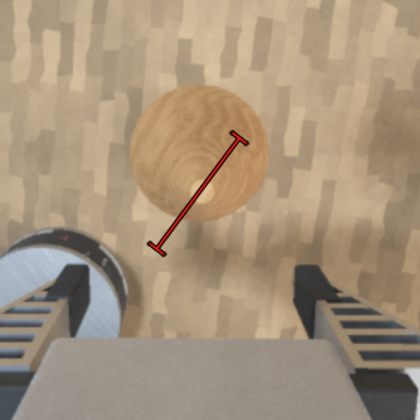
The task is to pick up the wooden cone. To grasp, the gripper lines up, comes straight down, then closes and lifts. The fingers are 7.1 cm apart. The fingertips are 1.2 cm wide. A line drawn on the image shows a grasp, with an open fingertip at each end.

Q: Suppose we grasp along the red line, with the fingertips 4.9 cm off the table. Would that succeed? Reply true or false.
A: true
